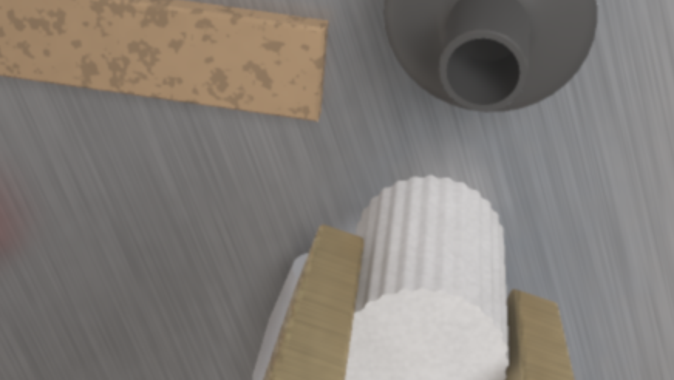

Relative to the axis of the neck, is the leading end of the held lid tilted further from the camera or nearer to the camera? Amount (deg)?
Further, 1°

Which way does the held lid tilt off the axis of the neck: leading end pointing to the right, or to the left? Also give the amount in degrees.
Left, 3°

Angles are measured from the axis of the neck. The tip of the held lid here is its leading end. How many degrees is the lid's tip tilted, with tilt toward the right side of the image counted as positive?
-3°

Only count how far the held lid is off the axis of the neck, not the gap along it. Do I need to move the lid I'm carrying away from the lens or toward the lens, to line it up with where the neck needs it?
I need to move it toward the lens.

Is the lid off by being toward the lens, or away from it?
Away from the lens, 11.1 mm.

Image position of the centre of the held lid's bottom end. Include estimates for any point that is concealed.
(429, 240)

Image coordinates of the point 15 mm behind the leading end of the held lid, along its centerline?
(425, 305)

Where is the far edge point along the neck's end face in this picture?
(477, 111)

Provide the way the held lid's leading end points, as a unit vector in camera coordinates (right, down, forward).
[0.04, -0.45, 0.89]

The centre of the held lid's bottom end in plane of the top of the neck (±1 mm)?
No

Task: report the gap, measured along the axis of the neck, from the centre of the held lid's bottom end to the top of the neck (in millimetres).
31.1 mm

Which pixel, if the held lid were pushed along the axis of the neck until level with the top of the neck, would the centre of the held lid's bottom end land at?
(447, 132)
